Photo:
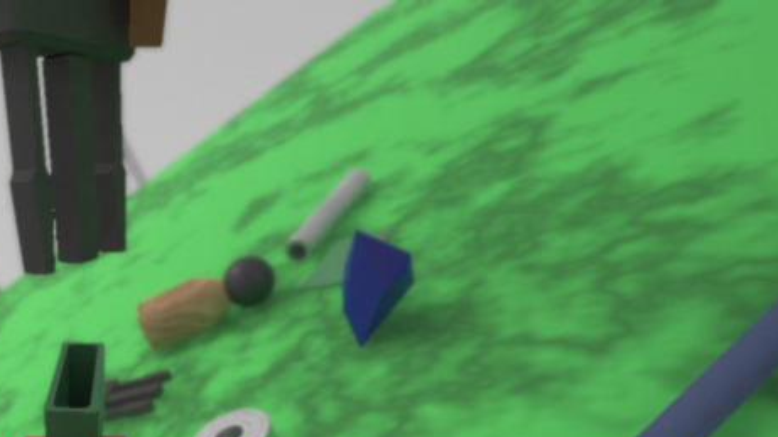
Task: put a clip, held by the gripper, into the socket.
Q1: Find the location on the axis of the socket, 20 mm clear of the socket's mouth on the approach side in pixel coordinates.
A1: x=77, y=261

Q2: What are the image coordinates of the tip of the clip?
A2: x=78, y=261

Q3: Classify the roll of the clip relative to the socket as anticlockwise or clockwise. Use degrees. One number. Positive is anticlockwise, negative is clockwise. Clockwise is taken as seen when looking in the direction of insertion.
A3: -30.4

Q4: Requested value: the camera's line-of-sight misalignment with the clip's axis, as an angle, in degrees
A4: 81.4

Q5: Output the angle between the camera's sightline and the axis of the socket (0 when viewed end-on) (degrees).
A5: 66.1

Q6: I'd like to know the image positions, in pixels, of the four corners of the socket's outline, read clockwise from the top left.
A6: x=68, y=344, x=98, y=344, x=90, y=408, x=52, y=407

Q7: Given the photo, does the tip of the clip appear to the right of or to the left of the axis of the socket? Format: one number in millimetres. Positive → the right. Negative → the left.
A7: 0.3

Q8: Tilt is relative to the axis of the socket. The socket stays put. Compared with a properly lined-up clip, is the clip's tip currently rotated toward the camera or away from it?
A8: The tip is rotated 4.3° toward the camera.

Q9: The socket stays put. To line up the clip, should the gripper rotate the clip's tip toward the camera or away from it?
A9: Rotate the tip 4.3° away from the camera.

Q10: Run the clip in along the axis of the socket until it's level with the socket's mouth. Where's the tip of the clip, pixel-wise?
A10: x=79, y=364

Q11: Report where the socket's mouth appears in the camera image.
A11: x=78, y=372

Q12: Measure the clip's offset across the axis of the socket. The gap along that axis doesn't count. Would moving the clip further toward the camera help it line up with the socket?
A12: Yes

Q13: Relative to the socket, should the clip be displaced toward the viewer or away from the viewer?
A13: Toward the viewer
